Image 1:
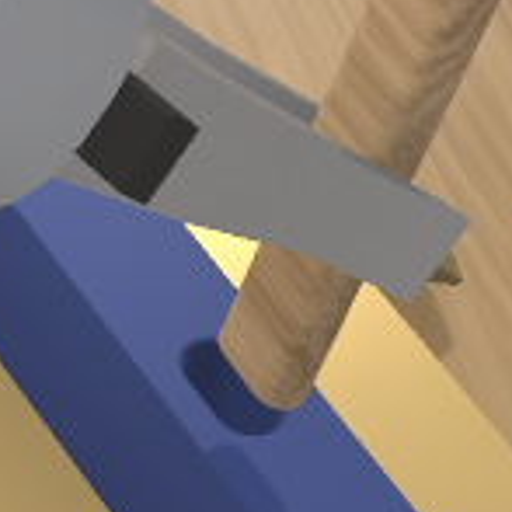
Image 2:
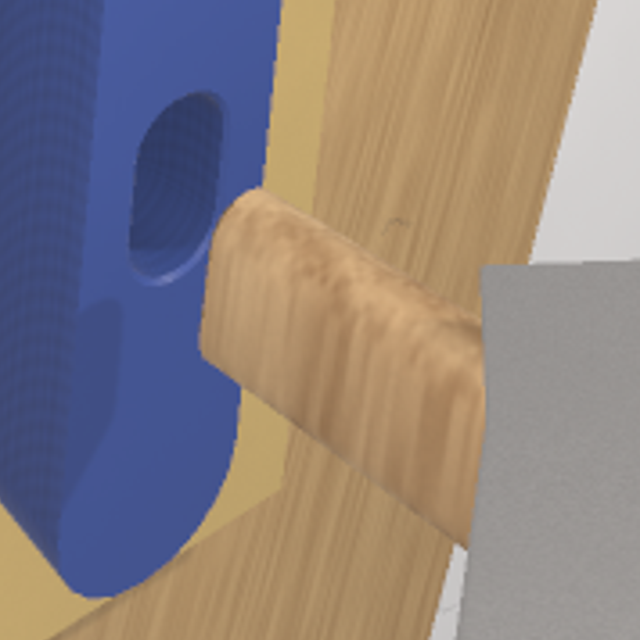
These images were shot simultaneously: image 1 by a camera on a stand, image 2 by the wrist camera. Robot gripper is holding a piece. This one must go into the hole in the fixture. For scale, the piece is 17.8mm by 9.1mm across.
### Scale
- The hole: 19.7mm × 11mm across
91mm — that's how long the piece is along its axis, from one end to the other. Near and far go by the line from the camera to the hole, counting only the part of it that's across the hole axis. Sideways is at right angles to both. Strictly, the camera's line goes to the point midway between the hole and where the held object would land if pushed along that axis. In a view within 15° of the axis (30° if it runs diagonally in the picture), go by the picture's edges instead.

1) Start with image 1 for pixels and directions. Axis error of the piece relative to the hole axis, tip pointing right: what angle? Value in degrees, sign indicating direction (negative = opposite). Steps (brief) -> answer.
Tip at [260, 370]
50 mm back along its center line: [367, 139]
If it were straight, that would be at [327, 147]
The difference has a component of 36.4 px right
At about 7.25 px/mm, that's 36.4 / 7.25 = 5.0 mm
Its tail end leans asin(5.0 / 50) = 6° that way, so its tip points left
=> -6
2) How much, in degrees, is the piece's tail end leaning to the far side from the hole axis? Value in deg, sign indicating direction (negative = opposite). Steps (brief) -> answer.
Tip at [260, 370]
50 mm back along its center line: [367, 139]
If it were straight, that would be at [327, 147]
The difference has a component of 20.5 px to the far side
At about 5.08 px/mm, that's 20.5 / 5.08 = 4.0 mm
Its tail end leans asin(4.0 / 50) = 5° that way, so its tip points to the near side
=> +5
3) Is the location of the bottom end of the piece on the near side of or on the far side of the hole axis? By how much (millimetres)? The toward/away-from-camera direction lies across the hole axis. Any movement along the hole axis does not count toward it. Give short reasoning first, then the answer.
Image 1: tip at [260, 370], hole at [233, 385]
Image 2: tip at [230, 270], hole at [180, 188]
Let g be the gap along the axis, d the offset away from image 1's camera, and s the offset to the right in image 1
s ≈ 3.2 mm
In image 1 it looks 3.4 mm out along the axis: 0.65 g + 0.76 d = 3.4
In image 2 it looks 2.9 mm across the axis (down is positive): -1.0 d + 0.03 s = 2.9
Solving: g = 8.5 mm, d = -2.8 mm
=> near side, 2.8 mm
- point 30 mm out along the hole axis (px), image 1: [270, 259]
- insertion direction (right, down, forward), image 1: [-0.03, 0.62, 0.78]
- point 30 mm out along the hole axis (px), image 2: [389, 354]
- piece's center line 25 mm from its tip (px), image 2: [438, 408]
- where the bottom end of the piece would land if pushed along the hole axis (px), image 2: [177, 226]
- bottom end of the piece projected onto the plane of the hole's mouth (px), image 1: [250, 404]
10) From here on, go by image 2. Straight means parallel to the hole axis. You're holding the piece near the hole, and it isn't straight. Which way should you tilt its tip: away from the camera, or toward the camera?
away
